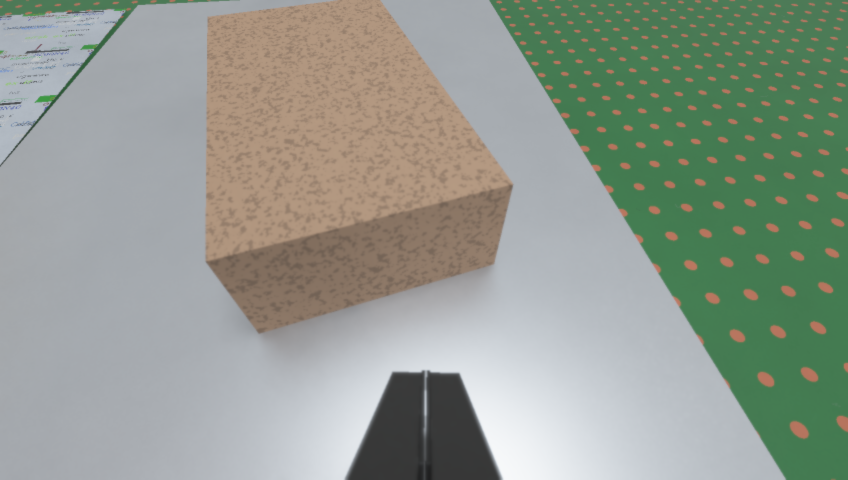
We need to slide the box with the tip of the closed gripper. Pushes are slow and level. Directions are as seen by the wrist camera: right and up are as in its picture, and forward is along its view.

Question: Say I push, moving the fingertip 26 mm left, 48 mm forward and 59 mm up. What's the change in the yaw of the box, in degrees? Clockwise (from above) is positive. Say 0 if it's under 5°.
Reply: 0
